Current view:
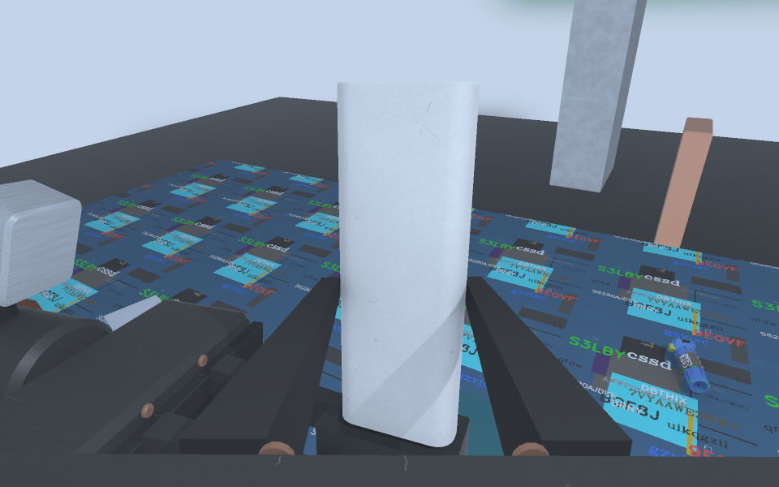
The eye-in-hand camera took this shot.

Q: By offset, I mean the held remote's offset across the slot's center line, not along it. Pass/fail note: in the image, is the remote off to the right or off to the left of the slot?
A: Off to the right
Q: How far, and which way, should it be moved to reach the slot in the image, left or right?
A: 1.8 mm left
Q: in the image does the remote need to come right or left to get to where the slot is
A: left
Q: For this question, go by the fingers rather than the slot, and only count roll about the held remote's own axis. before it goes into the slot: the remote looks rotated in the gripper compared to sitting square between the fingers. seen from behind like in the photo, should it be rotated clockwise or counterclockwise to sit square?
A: counterclockwise
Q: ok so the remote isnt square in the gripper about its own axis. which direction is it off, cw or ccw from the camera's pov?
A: cw
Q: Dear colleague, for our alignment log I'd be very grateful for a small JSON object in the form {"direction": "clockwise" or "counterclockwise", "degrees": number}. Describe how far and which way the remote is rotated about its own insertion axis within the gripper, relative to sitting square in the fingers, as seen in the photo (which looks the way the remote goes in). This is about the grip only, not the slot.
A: {"direction": "clockwise", "degrees": 20}
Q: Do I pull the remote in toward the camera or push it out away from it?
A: Push it out away from the camera, 1.4 mm.
